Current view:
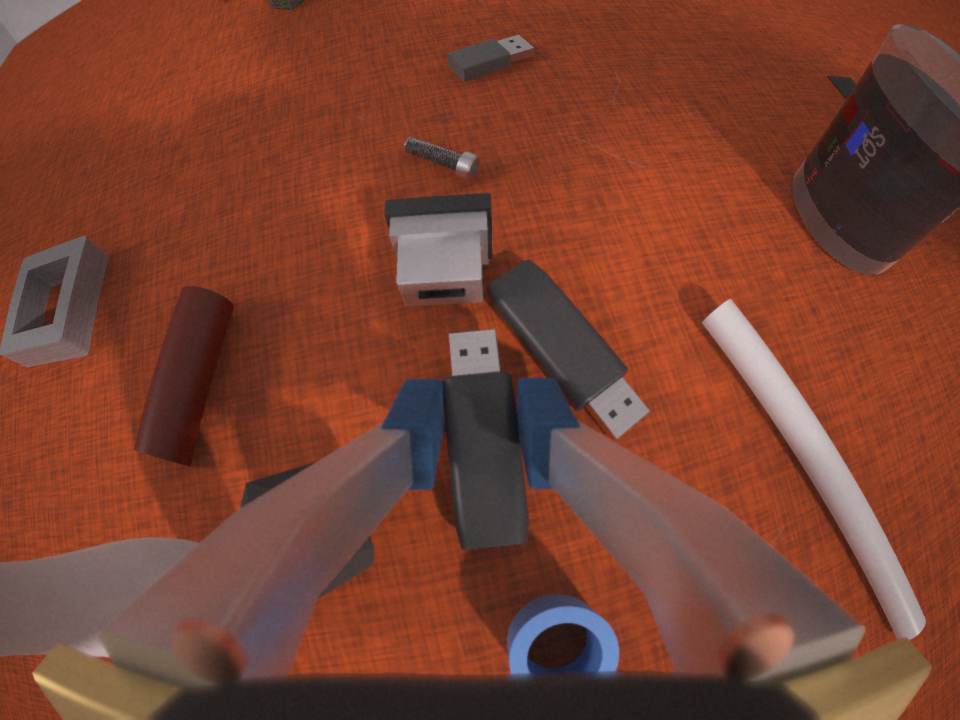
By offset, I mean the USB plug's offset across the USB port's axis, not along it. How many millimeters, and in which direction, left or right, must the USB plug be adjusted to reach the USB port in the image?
7.6 mm, left
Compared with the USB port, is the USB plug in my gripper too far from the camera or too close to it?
It's too far from the camera.
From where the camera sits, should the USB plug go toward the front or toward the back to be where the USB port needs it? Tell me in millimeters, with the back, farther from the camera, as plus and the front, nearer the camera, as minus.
-5.2 mm
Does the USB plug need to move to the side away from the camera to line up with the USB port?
No
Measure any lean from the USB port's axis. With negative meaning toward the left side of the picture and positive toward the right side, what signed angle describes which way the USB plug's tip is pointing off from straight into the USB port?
-4°
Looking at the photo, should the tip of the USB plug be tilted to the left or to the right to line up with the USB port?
To the right.
